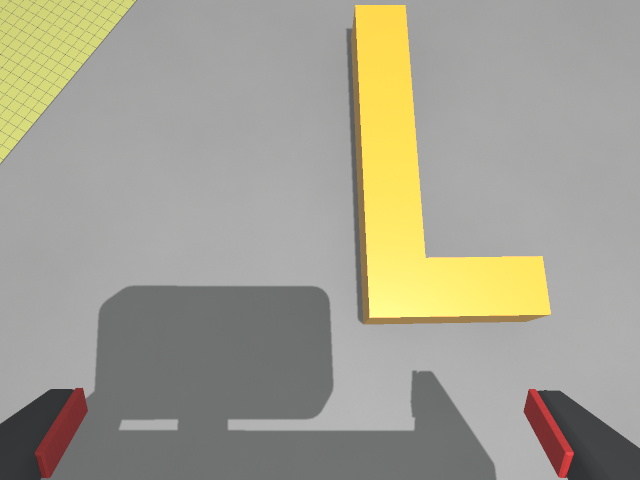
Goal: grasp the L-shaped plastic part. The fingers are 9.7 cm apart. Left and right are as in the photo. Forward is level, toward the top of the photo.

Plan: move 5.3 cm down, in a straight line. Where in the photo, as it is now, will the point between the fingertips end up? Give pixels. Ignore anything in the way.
[307, 394]

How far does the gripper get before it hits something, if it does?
All the way

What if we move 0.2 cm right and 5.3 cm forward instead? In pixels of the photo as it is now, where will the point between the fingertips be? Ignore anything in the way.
[318, 177]

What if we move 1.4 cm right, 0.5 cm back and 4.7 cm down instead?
[352, 411]
